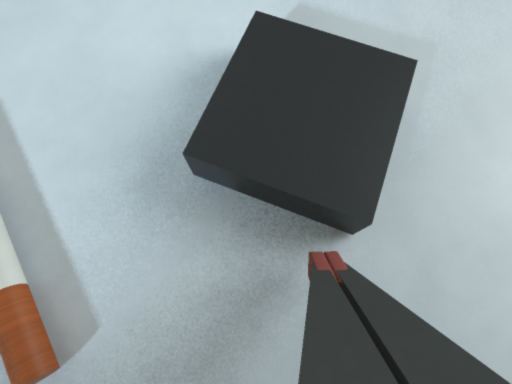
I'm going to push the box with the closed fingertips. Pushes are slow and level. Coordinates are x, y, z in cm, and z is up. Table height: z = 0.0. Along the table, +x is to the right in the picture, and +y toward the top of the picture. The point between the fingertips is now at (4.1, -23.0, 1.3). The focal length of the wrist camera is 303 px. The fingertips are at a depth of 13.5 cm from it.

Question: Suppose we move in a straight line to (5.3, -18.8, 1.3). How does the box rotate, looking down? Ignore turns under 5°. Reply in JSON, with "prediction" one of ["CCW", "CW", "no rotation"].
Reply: {"prediction": "CCW"}
